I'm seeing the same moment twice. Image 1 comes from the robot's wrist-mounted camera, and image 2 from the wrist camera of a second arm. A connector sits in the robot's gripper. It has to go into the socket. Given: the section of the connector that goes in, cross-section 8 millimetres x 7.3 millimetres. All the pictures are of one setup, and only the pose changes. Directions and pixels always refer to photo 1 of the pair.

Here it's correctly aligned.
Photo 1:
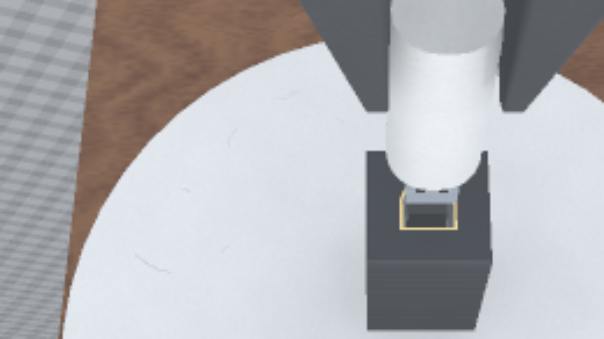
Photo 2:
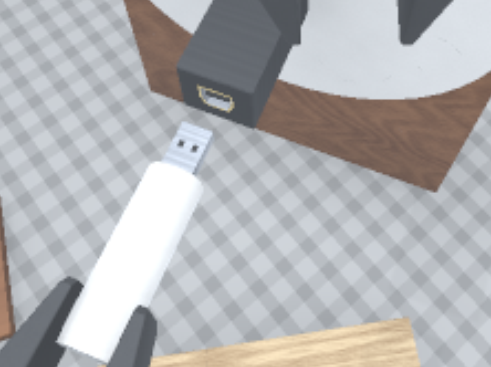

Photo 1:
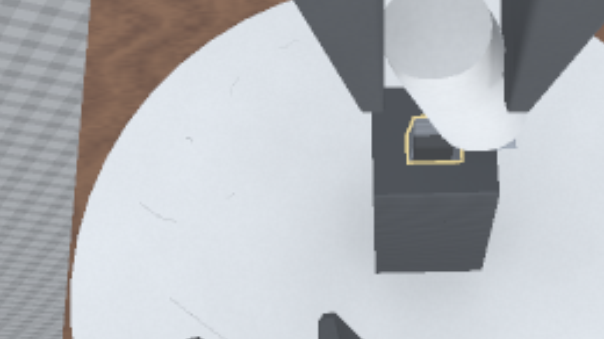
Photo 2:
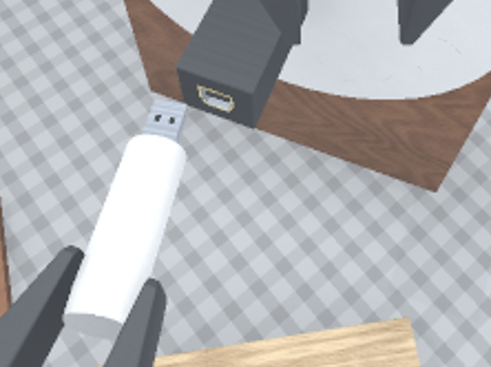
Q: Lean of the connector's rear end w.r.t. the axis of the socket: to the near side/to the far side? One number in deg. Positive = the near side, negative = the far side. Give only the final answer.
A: 13

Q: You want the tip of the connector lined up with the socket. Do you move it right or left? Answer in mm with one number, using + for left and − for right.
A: 8.7
